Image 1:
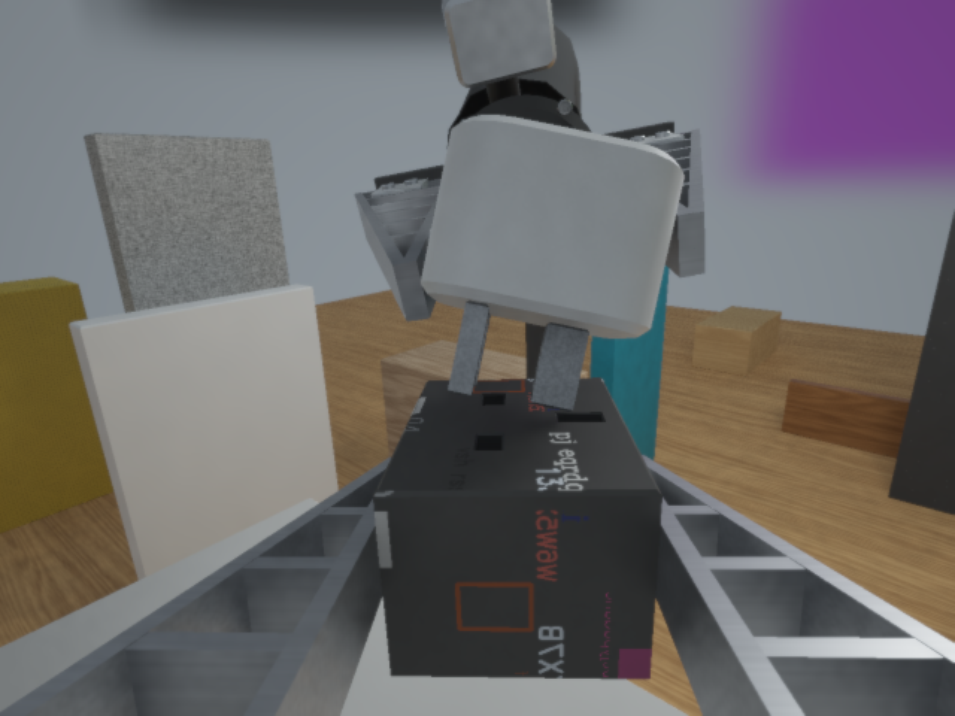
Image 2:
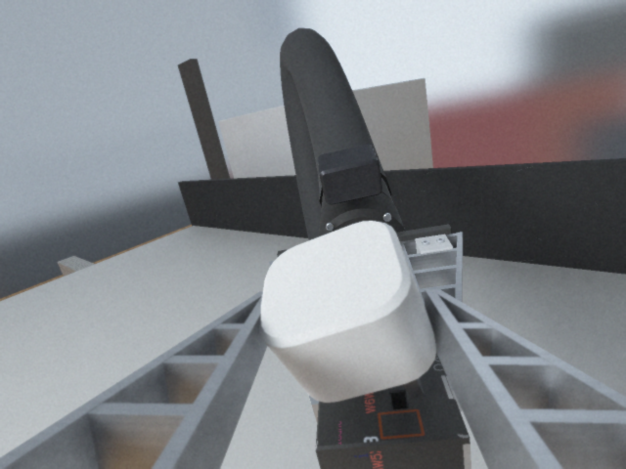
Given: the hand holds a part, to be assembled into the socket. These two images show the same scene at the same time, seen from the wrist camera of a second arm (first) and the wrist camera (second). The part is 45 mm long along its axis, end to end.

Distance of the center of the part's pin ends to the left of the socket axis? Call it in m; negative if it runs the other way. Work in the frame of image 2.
-0.005
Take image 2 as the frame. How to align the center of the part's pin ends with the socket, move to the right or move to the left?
left
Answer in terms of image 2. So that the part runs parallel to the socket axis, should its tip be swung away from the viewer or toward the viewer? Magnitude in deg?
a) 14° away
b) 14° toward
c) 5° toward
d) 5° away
b
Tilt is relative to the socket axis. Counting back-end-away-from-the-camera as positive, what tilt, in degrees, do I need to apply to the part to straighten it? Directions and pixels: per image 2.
14 degrees
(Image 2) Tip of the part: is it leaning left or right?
Right.
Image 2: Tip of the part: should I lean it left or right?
Left.
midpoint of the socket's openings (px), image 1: (540, 417)
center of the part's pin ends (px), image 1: (512, 399)
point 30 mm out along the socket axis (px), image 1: (540, 260)
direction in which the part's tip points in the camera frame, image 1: [-0.20, 0.98, 0.05]
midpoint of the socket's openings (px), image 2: (365, 377)
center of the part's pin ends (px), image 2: (380, 366)
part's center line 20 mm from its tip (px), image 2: (359, 330)
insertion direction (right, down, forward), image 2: [0.19, 0.91, 0.36]
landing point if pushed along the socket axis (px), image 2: (381, 375)
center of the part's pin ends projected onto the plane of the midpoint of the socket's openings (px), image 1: (512, 417)
